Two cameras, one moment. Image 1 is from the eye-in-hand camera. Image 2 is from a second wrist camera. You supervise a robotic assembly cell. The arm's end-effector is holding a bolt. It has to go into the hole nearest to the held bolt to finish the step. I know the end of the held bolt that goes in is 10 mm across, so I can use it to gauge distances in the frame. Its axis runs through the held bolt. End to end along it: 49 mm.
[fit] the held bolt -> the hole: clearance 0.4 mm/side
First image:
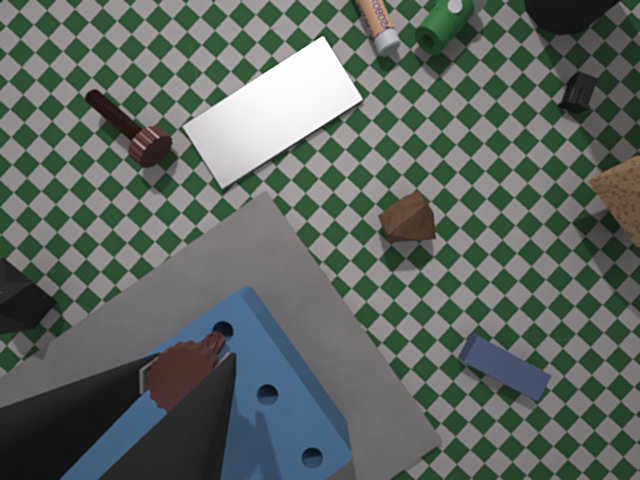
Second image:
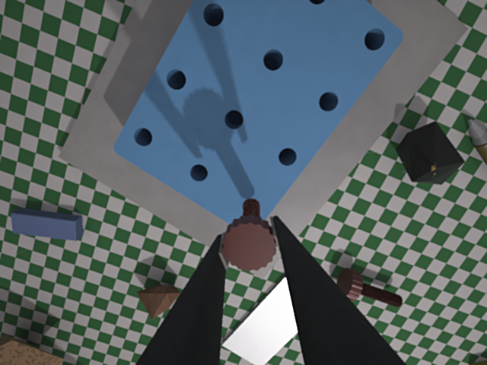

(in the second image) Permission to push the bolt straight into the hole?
Not yet. Tilt the bolt's back end 3 deg right, pivoting on its tip. Shift the bolt 1 mm left and 3 mm farther from the camera. Then guide it straight in.
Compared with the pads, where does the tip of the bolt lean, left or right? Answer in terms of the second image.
Right
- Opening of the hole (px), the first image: [222, 331]
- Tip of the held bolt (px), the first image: [215, 341]
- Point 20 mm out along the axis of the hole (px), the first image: [210, 343]
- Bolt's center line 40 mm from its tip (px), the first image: [189, 371]
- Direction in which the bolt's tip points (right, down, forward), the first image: [-0.05, 0.00, 1.00]
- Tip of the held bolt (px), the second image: [252, 205]
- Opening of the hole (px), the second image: [250, 206]
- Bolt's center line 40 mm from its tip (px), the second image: [249, 237]
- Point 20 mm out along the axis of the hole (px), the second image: [251, 219]
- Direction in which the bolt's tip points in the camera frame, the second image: [0.05, -0.29, 0.95]
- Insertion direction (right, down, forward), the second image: [0.01, -0.28, 0.96]
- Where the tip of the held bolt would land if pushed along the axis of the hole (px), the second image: [251, 201]
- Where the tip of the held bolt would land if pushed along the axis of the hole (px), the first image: [219, 337]
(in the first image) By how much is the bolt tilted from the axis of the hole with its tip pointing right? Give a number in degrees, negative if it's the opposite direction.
-3
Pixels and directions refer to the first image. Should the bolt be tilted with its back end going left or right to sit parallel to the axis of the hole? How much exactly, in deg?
Left, 3 deg
